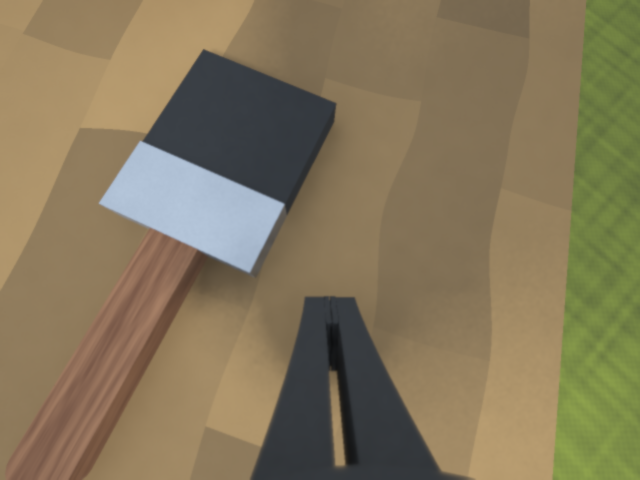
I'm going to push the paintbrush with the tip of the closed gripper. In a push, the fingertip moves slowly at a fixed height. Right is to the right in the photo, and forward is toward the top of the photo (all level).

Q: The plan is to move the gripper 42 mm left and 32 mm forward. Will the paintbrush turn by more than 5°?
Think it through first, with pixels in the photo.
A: The push goes from (328, 318) to (209, 225).
In the photo, it goes mostly left.
The center of mass is at (195, 216).
The push's line passes through the center of mass.
Pushing left, through the center of mass, slides it with almost no turn.
Answer: No.
